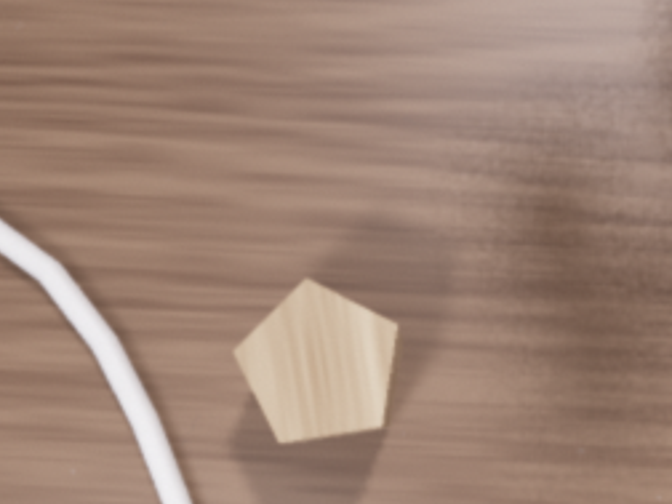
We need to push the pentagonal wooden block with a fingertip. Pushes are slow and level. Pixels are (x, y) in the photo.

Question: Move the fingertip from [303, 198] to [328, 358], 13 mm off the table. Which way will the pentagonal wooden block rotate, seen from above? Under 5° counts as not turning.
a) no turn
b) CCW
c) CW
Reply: a
